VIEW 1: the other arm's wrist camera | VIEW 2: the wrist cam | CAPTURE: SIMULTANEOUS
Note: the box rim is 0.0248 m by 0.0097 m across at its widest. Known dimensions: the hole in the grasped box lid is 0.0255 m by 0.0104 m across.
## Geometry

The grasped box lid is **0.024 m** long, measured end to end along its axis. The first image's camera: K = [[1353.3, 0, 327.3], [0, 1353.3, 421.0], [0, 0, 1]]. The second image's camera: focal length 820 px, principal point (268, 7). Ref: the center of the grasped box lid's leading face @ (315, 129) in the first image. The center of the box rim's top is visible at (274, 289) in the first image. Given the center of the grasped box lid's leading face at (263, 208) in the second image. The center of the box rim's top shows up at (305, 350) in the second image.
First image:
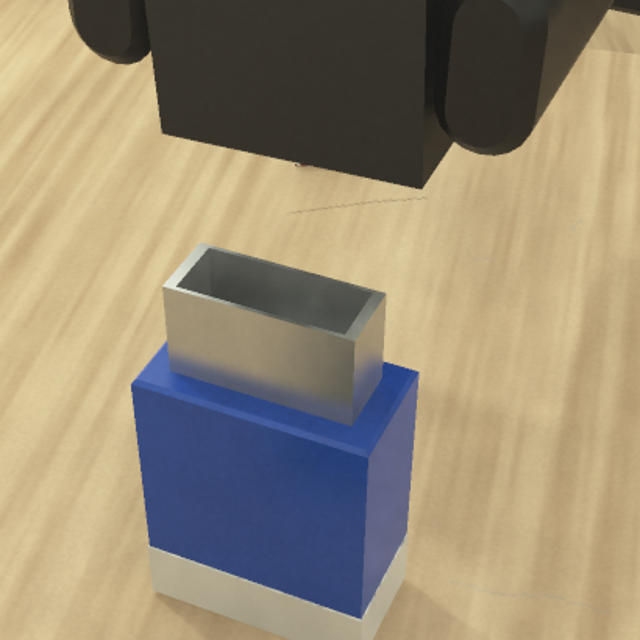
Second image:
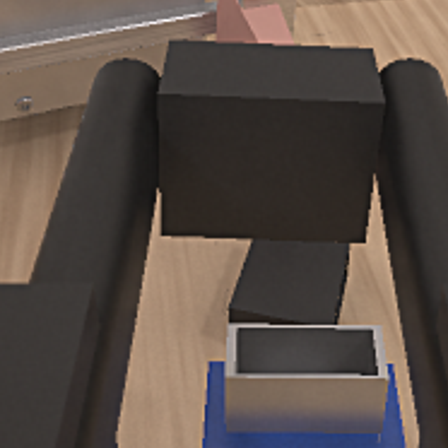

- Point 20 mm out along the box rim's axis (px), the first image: (271, 143)
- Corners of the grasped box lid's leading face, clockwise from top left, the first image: (220, 74), (467, 123), (422, 191), (162, 135)
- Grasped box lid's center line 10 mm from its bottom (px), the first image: (311, 39)
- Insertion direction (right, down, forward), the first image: [-0.01, 0.73, 0.68]
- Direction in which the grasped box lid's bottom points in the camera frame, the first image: [0.03, 0.73, 0.69]
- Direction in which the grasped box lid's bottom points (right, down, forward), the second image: [-0.05, 0.88, 0.47]
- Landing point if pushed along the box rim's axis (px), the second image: (261, 328)
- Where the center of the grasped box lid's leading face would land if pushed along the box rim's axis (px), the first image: (313, 324)

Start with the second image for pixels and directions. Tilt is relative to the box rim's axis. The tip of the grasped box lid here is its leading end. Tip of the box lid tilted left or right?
Left

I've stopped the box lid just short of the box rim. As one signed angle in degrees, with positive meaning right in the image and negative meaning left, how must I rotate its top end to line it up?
-2.0°

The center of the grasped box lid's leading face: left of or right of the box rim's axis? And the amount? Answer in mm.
Left, 7.1 mm

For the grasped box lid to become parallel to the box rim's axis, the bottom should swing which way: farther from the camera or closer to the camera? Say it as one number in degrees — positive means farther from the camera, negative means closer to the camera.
1.2

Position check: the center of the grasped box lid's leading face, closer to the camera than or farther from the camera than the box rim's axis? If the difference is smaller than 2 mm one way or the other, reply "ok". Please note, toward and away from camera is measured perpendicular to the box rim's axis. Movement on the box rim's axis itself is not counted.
Farther

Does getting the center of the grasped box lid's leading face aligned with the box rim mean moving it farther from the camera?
No

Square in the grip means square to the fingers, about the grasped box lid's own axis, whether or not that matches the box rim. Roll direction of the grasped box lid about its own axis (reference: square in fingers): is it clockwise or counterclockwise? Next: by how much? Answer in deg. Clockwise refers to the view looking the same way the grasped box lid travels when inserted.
0.0°

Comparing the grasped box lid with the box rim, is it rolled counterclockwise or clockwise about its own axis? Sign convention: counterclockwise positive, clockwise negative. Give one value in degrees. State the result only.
0.0
